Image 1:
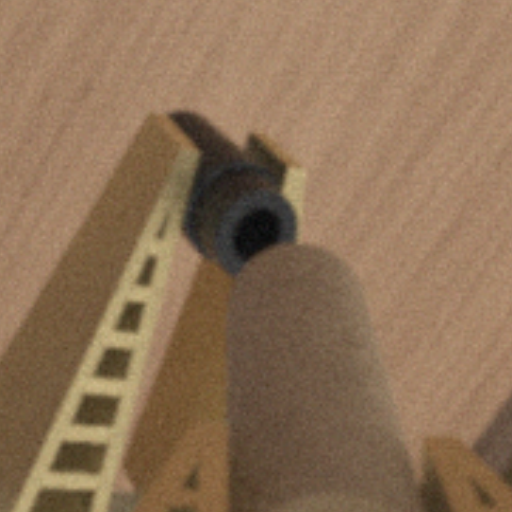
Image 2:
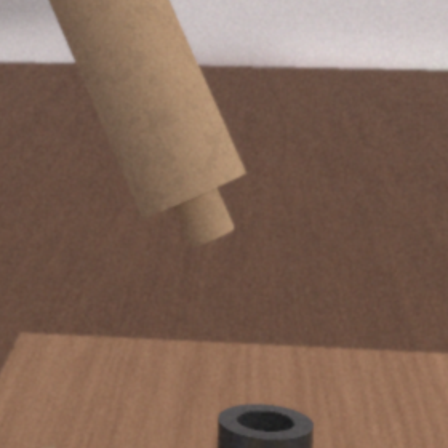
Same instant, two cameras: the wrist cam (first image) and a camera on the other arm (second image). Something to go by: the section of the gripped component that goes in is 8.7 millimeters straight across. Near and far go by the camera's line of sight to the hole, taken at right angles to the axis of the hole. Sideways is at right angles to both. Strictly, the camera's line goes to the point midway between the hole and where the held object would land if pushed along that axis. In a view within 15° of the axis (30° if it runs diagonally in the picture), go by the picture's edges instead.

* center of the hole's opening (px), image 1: (257, 235)
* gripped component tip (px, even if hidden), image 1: (294, 292)
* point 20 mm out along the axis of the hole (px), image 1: (310, 287)
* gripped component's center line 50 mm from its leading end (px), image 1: (316, 457)
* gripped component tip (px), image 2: (212, 237)
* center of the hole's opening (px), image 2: (265, 420)
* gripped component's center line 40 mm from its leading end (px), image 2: (126, 40)
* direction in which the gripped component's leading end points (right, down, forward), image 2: [0.40, 0.91, -0.06]
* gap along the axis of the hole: 31.2 mm
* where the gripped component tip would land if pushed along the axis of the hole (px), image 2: (206, 410)
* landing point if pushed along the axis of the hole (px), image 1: (212, 209)
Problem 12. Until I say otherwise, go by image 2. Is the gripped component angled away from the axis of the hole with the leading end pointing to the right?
yes
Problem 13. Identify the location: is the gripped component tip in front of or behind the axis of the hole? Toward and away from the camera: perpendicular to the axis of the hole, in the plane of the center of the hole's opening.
behind
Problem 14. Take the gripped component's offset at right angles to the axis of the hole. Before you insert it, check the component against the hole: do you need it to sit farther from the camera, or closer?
Closer
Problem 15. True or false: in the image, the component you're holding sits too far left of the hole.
True
